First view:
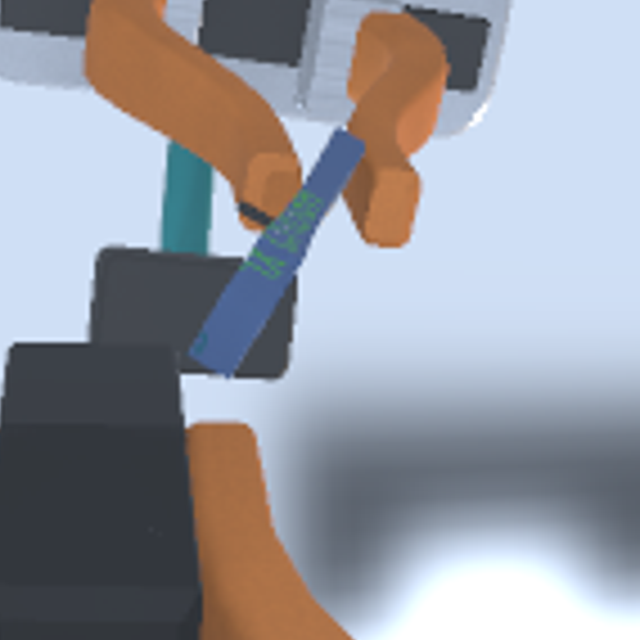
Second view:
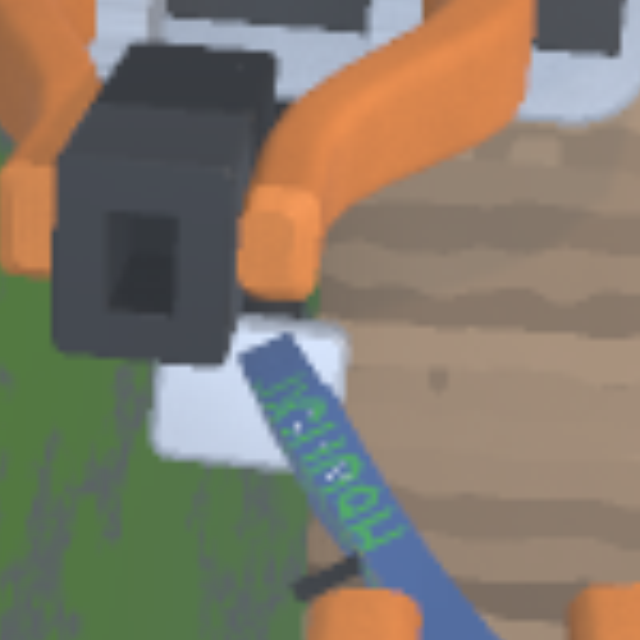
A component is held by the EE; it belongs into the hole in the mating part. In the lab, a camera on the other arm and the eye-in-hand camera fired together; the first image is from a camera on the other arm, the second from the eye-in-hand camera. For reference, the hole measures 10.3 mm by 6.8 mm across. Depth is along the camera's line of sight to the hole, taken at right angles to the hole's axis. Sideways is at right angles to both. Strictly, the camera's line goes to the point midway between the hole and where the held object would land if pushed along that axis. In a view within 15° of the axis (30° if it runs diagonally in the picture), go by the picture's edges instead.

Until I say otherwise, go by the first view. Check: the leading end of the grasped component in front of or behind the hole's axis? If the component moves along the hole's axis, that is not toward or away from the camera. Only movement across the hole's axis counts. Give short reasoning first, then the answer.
Tip at (225, 337), hole at (91, 428)
Gap along the axis ≈ 5.3 mm
Pushed straight in, it lands at (230, 362)
Its miss has a component of 55.0 px toward the viewer
Scale that way ≈ 8.1 px/mm
Offset = 55.0 / 8.1 = 6.8 mm
Answer: in front
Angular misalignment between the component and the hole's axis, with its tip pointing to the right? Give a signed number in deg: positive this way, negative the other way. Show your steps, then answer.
Tip at (225, 337)
50 mm back along its center line: (317, 195)
If it were straight, that would be at (194, 170)
The difference has a component of 119.0 px to the right
At about 6.94 px/mm, that's 119.0 / 6.94 = 17.1 mm
Its rear end leans asin(17.1 / 50) = 20° that way, so its tip points to the left
Answer: -20
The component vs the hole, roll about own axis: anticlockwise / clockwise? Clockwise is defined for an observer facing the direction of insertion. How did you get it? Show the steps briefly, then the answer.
Across its tip, its midline runs from (205, 325) to (246, 350)
Matched to the hole, that would run from (202, 333) to (249, 341)
So it's rolled about 24° anticlockwise
Answer: anticlockwise
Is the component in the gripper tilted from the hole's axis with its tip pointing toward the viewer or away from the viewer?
toward
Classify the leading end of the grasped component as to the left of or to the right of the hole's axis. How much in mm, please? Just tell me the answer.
right, 15.1 mm
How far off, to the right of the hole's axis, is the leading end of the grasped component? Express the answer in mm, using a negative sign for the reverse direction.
15.1
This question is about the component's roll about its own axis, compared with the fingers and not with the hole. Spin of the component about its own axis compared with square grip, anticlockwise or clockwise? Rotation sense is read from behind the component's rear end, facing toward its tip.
anticlockwise
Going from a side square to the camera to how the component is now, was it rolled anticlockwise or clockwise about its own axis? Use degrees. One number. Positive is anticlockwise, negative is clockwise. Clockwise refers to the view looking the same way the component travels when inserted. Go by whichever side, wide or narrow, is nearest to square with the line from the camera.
-2
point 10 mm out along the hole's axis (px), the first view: (91, 380)
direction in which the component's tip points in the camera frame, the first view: [-0.33, 0.29, -0.90]
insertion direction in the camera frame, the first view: [0.02, 0.36, -0.93]
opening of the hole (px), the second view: (140, 264)
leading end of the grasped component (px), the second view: (278, 380)
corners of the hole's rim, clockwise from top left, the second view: (106, 211), (176, 217), (173, 316), (105, 310)
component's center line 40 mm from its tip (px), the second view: (416, 596)
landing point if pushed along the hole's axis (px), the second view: (283, 356)
